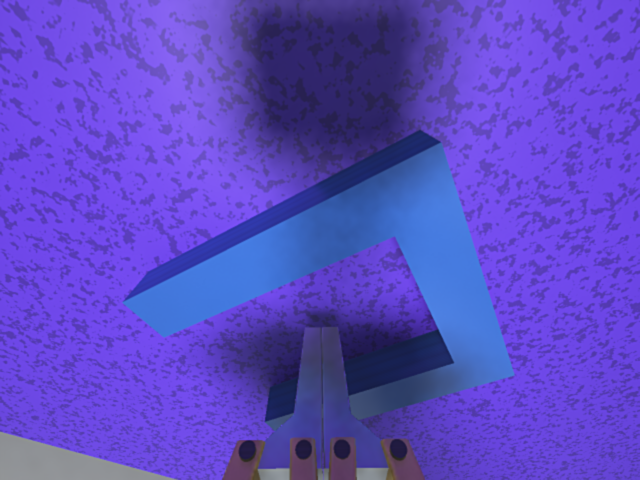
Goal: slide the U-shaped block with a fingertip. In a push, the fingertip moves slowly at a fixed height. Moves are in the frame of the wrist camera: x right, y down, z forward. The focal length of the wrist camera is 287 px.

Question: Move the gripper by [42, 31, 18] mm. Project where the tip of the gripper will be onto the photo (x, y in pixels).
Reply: [409, 386]

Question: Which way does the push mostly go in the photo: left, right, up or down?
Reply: right

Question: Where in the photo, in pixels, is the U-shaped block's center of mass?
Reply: [360, 315]

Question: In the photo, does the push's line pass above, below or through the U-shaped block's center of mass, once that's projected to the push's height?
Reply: Below it

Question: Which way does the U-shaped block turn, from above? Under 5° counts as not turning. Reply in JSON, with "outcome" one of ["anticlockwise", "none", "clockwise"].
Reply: {"outcome": "anticlockwise"}
